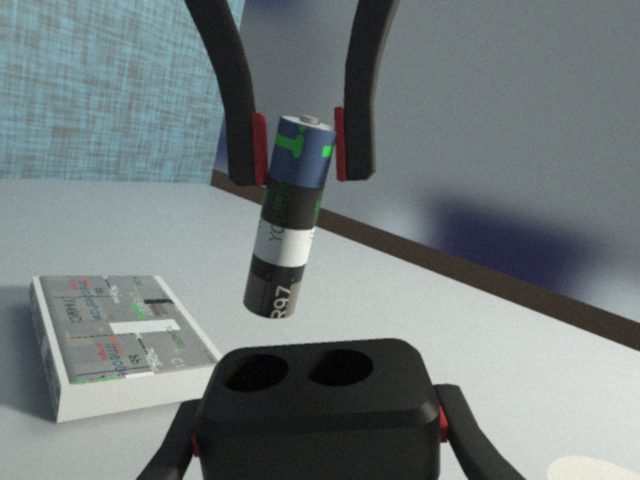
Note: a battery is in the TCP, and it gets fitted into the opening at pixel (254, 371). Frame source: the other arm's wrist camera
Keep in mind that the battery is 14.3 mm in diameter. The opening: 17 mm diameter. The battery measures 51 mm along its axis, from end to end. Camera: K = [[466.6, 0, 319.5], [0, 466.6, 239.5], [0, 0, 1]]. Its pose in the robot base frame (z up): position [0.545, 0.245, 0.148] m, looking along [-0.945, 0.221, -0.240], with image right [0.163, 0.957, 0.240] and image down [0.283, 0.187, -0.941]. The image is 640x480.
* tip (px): (268, 306)
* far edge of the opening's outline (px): (253, 354)
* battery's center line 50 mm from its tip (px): (309, 122)
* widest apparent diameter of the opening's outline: 70 px
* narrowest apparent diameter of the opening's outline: 37 px
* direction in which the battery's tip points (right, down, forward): [-0.23, 0.92, 0.33]
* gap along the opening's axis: 10.4 mm
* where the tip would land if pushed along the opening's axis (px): (272, 340)
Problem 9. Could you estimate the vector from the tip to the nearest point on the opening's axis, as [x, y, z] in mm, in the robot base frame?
[14.7, -5.3, -1.5]
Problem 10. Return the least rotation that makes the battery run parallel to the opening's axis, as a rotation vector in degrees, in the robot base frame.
[17, -6, -2]
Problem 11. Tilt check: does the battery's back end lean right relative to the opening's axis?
yes
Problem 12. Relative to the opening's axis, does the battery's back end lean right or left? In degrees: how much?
right, 17°
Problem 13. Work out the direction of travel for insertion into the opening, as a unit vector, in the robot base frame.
[0.02, 0.31, -0.95]
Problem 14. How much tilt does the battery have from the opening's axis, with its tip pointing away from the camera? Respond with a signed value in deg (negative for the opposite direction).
6
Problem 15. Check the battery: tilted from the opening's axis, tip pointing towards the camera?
no
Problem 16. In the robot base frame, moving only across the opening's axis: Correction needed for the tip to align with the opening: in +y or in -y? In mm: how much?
-y, 5.3 mm
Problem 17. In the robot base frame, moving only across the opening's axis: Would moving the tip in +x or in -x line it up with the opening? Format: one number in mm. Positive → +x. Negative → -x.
14.7
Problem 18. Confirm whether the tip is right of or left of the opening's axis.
right
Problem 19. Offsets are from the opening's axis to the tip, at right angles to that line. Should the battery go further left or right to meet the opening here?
left
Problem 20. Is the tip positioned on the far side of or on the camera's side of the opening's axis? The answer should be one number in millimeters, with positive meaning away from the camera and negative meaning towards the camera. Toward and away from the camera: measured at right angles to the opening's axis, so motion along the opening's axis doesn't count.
14.7
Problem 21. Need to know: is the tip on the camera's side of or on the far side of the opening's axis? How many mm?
far side, 14.7 mm
